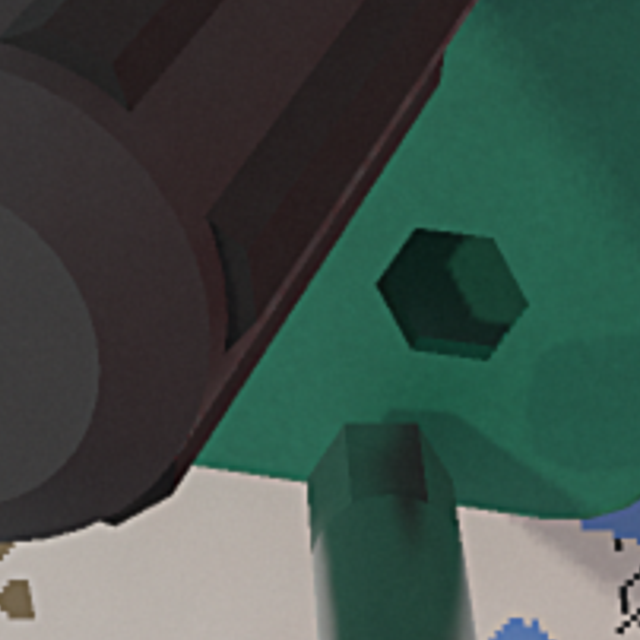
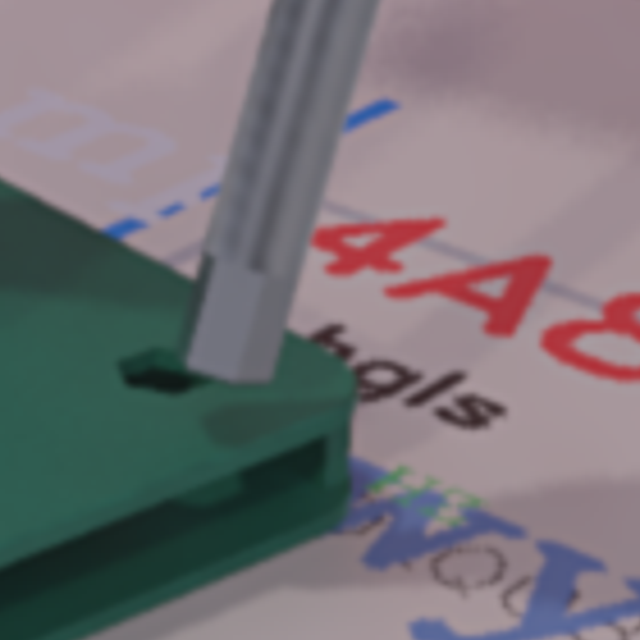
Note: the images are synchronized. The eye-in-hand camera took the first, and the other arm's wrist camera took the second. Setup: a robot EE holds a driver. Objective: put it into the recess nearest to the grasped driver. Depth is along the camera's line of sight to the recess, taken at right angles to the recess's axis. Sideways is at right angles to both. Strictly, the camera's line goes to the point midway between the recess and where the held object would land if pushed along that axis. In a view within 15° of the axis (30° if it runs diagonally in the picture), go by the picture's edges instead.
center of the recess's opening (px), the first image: (451, 294)
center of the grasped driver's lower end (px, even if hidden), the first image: (379, 475)
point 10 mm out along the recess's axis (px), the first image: (409, 369)
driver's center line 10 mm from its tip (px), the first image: (388, 561)
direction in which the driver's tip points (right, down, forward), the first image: [0.00, -0.45, 0.89]
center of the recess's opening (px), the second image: (165, 371)
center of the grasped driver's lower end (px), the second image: (220, 371)
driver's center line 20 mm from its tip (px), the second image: (285, 144)
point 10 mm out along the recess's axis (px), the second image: (169, 267)
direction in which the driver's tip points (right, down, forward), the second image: [-0.25, 0.94, 0.25]
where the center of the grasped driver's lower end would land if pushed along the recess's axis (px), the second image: (217, 424)
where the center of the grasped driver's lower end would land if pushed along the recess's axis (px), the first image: (400, 437)
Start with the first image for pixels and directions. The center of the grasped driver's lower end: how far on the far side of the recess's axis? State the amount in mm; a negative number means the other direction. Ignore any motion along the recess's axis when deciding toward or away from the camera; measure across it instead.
10.2
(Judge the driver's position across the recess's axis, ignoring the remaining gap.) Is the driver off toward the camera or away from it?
away
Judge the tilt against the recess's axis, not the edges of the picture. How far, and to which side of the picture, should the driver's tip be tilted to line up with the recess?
16.0° to the right
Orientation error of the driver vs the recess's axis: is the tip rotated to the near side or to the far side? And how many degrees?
7.5° to the far side
